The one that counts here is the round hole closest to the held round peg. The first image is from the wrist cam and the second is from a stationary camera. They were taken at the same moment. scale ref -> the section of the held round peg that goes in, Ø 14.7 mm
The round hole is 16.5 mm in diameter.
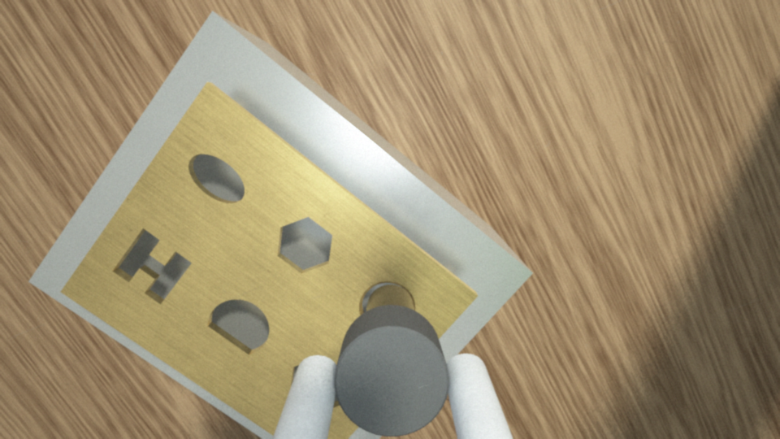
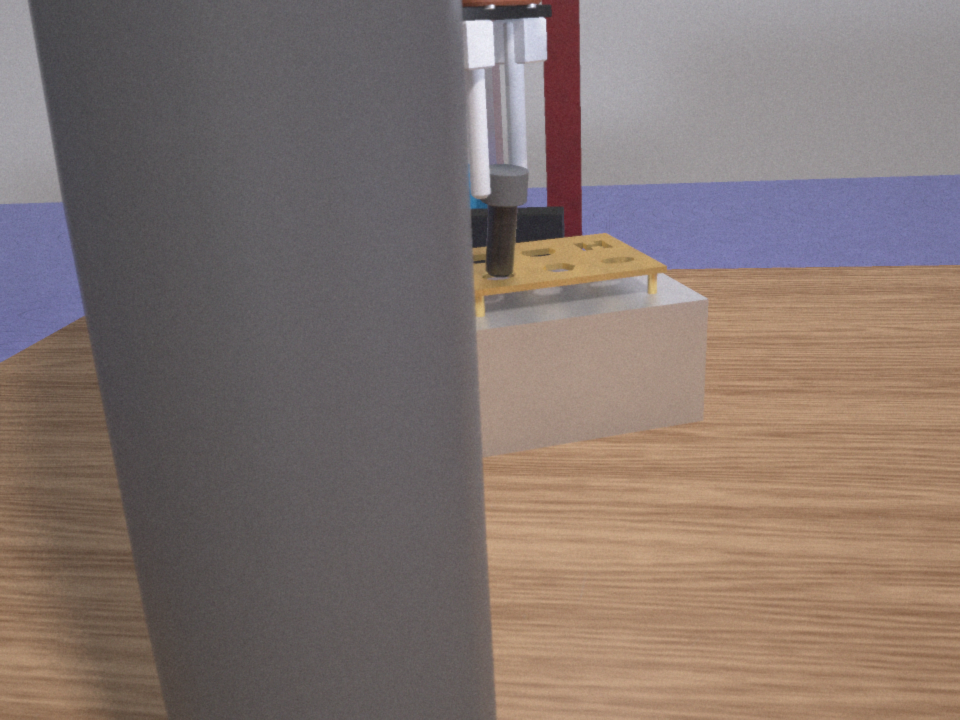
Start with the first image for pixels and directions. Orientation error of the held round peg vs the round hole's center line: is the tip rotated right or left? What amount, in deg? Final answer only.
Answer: 0°
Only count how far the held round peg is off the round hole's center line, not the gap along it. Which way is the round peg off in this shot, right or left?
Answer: It's off to the right.
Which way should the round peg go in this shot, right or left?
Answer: It should go left.
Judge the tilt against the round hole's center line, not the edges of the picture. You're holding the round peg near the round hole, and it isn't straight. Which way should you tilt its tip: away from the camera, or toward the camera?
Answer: toward
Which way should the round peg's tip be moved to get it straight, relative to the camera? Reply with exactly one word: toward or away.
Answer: toward
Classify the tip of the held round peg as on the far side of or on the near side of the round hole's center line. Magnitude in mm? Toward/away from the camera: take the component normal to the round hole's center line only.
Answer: Near side, 1.2 mm
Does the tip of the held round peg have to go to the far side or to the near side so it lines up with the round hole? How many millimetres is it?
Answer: Far side, 1.2 mm
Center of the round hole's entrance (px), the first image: [387, 307]
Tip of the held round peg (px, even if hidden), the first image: [390, 305]
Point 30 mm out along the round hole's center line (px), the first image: [386, 355]
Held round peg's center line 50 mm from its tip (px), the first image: [391, 372]
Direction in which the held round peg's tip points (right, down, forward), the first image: [-0.01, -0.10, 1.00]
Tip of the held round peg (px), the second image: [499, 274]
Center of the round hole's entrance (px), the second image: [498, 274]
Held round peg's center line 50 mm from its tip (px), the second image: [504, 178]
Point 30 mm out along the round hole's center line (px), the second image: [495, 218]
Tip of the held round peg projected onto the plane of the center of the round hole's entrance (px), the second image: [499, 275]
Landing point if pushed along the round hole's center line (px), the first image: [390, 304]
